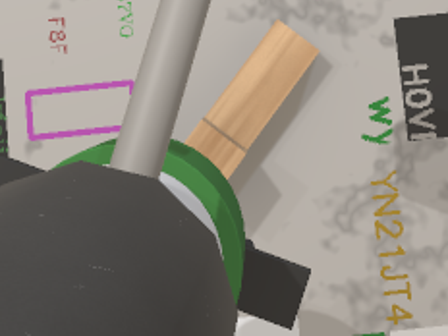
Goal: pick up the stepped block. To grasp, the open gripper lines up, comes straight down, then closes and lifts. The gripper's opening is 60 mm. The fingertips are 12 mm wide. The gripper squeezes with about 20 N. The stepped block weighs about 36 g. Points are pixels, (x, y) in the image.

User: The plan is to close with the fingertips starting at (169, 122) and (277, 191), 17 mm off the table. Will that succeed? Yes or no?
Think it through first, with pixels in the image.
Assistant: Way in: clear.
The fingers overlap it by 27 mm from their tips.
Width at the pads: 25 mm
Once gripped, the pads press on it head-on.
Weight: about 36 g
Center of mass: (230, 127), 13 mm horizontally from the middle of where it's gripped
The pads can hold that.
Answer: Yes
